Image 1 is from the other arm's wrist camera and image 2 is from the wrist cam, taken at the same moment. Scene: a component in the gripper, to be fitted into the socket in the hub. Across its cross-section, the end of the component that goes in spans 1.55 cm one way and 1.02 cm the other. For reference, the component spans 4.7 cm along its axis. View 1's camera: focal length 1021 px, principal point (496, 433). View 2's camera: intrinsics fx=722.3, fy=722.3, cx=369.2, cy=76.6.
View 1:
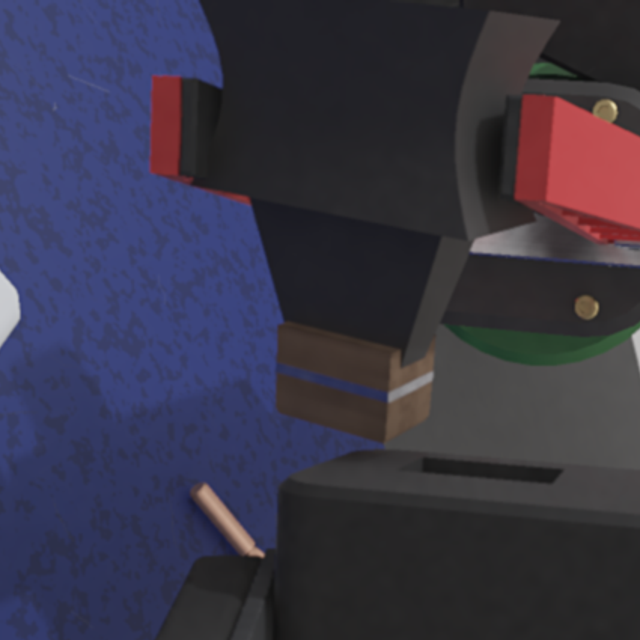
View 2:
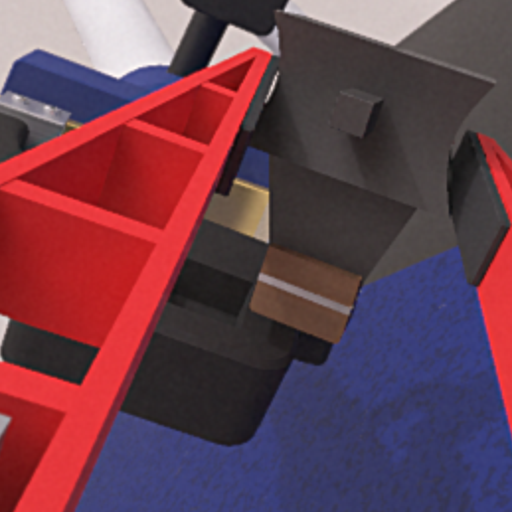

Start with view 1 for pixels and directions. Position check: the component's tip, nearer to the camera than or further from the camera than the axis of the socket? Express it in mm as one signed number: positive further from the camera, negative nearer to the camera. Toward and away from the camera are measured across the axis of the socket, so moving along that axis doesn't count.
8

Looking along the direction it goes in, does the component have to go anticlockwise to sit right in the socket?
Yes

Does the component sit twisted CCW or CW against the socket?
It sits twisted 14° CW.

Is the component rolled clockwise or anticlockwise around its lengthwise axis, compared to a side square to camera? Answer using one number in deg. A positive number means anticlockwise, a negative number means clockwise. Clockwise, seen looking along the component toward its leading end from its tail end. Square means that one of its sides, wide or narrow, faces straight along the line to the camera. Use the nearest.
-32

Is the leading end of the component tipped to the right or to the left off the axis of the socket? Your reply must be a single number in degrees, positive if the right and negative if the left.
-1

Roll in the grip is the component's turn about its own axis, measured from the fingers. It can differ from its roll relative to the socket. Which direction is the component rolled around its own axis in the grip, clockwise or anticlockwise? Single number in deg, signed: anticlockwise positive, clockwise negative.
-15

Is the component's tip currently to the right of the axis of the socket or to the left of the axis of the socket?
Left

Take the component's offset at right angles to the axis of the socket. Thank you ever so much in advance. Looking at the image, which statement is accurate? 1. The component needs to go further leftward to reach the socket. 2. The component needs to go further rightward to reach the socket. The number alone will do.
2

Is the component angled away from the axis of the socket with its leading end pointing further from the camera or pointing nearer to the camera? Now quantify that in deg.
15 deg further

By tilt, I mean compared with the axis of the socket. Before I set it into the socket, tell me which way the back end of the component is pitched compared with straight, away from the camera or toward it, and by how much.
Toward the camera by 15°
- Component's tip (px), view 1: (352, 417)
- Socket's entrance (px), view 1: (483, 469)
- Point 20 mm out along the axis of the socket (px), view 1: (493, 296)
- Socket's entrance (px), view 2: (198, 286)
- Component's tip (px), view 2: (300, 316)
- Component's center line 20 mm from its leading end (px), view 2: (338, 203)
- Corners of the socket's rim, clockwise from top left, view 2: (159, 247), (253, 282), (241, 329), (137, 291)
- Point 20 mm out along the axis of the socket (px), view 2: (239, 192)
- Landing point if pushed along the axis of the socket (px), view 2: (290, 336)
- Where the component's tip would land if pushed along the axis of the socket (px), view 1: (351, 453)
